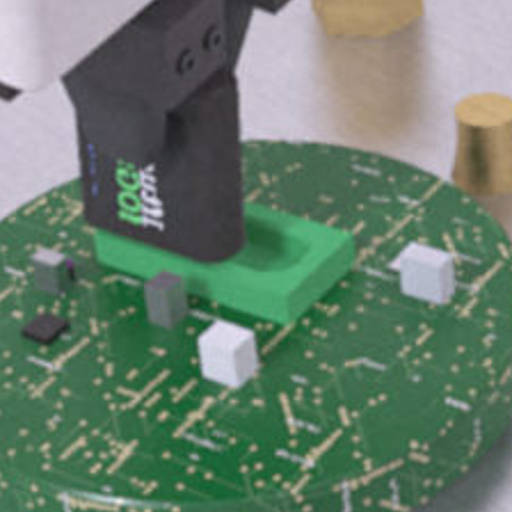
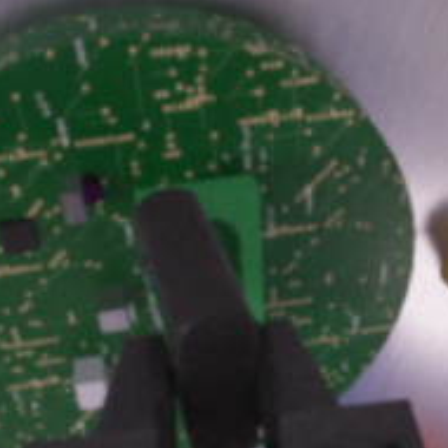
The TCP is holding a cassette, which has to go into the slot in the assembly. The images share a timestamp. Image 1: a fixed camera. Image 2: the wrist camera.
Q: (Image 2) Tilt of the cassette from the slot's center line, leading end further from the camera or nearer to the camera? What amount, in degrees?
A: 1° nearer
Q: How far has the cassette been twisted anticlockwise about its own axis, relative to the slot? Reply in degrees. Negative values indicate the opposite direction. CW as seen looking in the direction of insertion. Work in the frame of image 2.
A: 0
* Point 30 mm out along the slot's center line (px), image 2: x=233, y=400
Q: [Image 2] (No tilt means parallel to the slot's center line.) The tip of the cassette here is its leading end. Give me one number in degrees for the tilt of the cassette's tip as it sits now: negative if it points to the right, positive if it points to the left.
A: +6°
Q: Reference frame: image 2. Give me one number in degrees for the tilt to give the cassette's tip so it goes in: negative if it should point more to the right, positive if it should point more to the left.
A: -6°
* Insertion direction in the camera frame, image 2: [-0.18, -0.67, 0.72]
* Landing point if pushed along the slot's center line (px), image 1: x=163, y=236
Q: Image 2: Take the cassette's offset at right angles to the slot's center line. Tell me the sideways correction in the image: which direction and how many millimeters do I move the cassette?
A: Right, 5 mm
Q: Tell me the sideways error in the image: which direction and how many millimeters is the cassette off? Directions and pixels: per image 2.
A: Left, 5 mm
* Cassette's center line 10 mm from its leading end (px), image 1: x=160, y=189
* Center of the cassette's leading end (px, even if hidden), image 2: x=174, y=266
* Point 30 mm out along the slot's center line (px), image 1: x=205, y=105
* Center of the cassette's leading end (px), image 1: x=163, y=232
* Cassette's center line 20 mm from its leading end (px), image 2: x=198, y=330
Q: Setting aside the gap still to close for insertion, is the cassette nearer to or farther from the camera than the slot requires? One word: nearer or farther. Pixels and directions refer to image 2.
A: nearer
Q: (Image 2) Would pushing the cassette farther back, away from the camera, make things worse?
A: No
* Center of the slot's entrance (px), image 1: x=222, y=233
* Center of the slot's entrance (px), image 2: x=208, y=298
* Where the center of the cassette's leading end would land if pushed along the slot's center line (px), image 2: x=174, y=264
